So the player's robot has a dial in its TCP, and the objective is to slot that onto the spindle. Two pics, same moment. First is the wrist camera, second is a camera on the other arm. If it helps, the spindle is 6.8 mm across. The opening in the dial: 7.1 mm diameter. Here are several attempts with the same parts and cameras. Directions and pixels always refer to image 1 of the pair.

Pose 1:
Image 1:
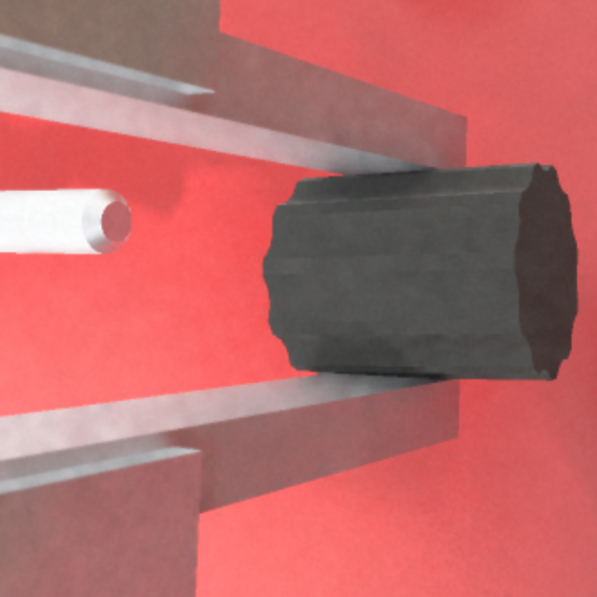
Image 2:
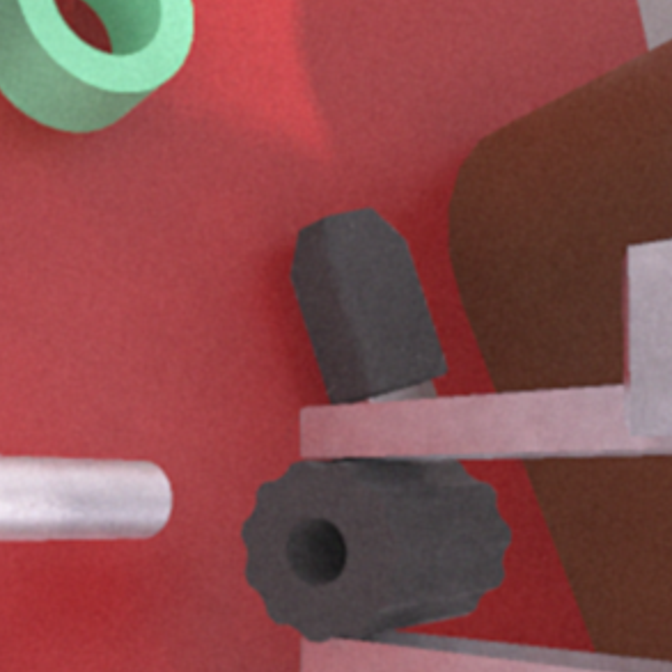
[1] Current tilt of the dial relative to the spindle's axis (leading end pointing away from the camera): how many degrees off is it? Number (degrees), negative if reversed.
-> -3.2
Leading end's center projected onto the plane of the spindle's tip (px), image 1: (120, 270)

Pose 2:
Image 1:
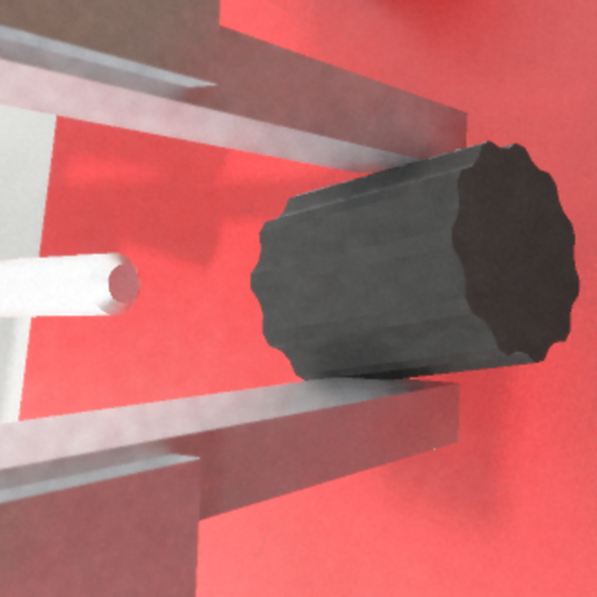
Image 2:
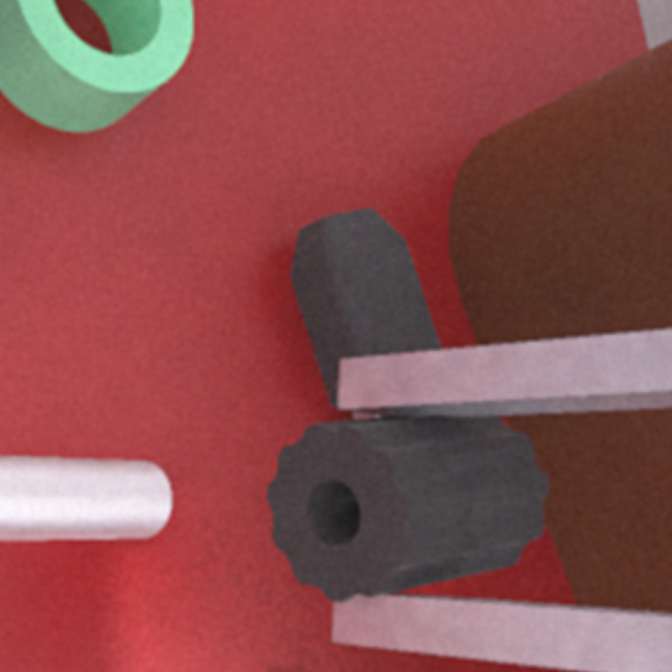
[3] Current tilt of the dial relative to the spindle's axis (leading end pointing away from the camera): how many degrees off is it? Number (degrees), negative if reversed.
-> 5.9
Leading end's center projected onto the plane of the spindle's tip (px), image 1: (129, 294)

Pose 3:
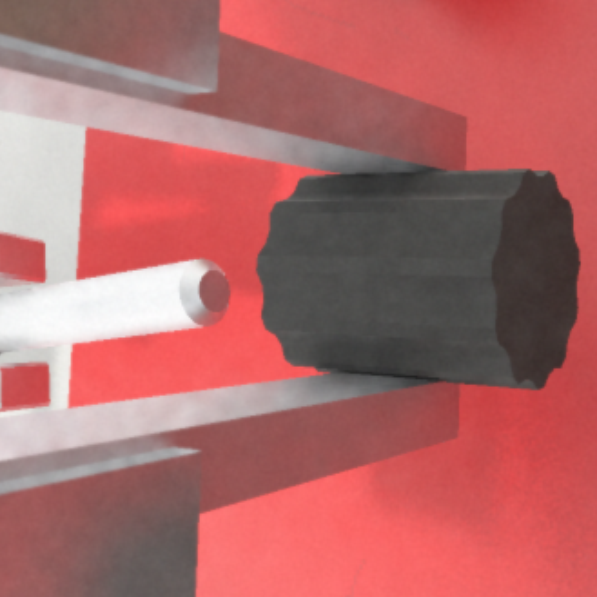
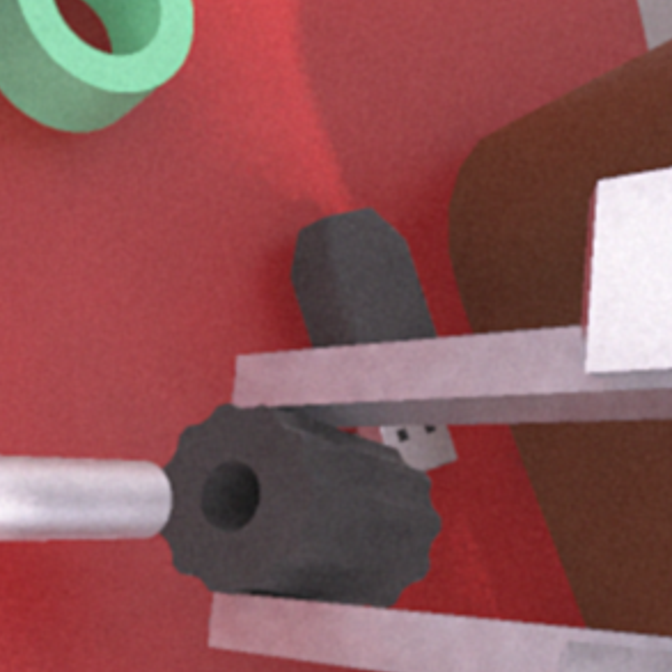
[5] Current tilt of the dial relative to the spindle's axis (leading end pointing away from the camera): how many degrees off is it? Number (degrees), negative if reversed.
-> -1.9
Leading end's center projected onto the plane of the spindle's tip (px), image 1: (226, 287)

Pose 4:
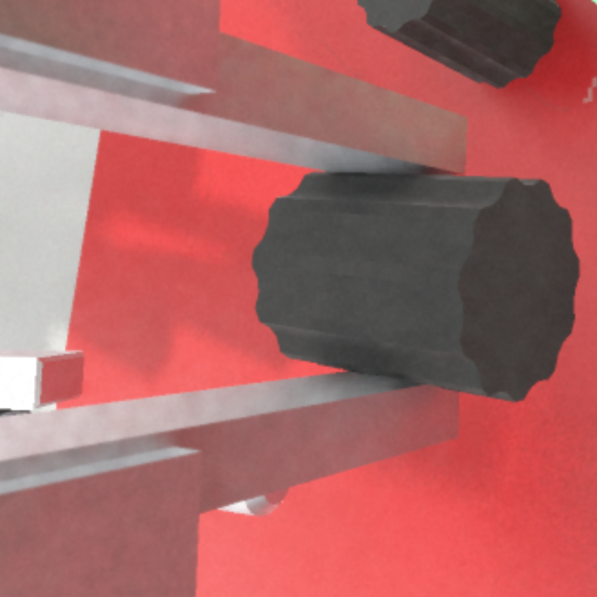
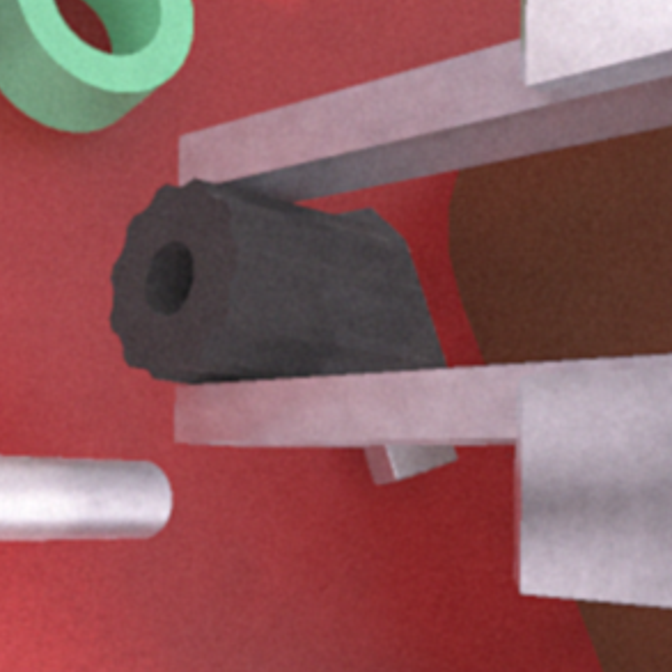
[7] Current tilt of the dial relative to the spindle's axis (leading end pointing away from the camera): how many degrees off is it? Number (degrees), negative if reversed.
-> 7.3
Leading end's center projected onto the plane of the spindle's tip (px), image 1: (297, 266)
